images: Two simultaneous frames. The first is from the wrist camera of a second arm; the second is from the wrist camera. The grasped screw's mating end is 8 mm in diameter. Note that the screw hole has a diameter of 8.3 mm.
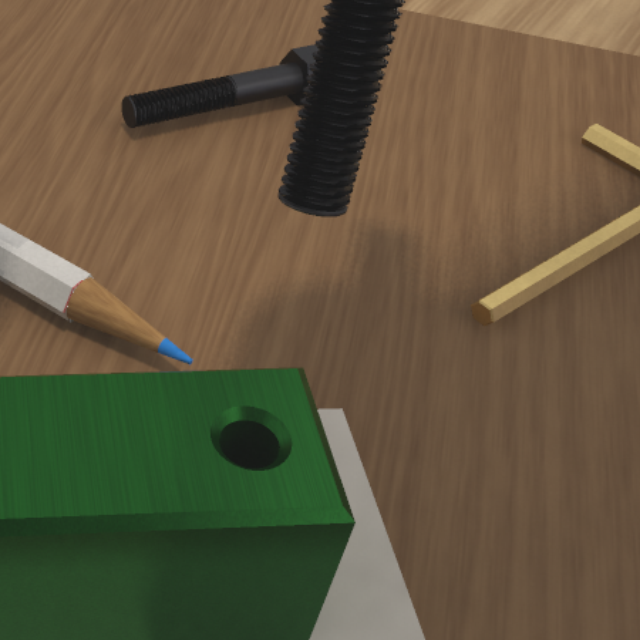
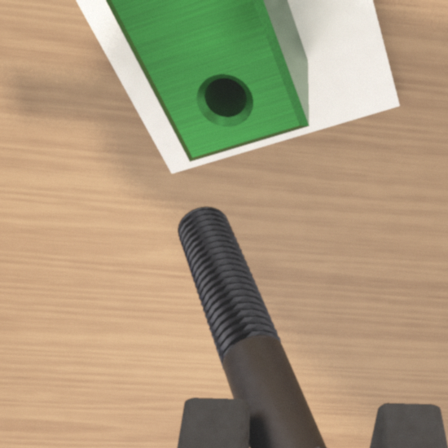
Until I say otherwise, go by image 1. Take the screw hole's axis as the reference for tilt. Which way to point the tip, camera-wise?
Away from the camera.

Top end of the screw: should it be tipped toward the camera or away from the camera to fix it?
toward
